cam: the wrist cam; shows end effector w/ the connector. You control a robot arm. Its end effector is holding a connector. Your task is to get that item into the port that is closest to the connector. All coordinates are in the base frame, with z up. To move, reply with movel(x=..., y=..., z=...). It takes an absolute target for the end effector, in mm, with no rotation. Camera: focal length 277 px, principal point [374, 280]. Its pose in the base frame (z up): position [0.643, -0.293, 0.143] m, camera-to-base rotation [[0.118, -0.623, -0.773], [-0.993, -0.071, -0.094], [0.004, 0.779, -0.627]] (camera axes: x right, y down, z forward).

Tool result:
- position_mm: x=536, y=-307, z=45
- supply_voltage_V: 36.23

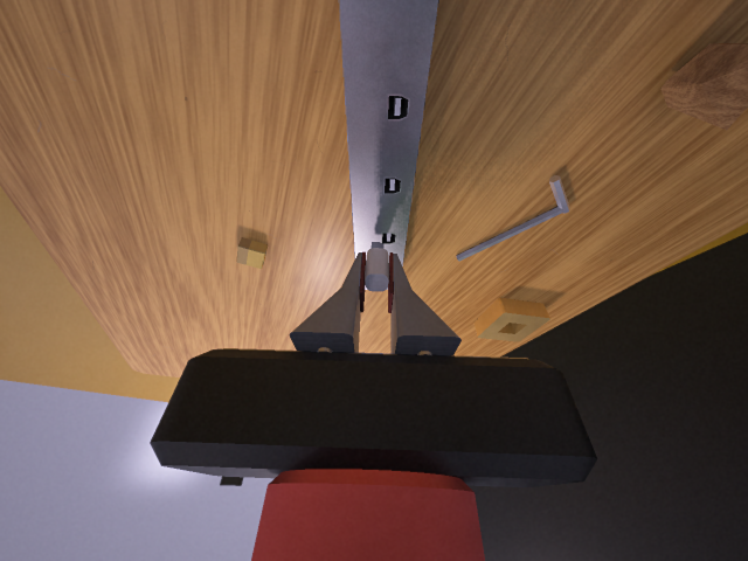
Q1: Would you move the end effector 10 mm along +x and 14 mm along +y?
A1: movel(x=546, y=-293, z=45)

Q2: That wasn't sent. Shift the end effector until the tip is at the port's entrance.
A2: movel(x=539, y=-313, z=39)
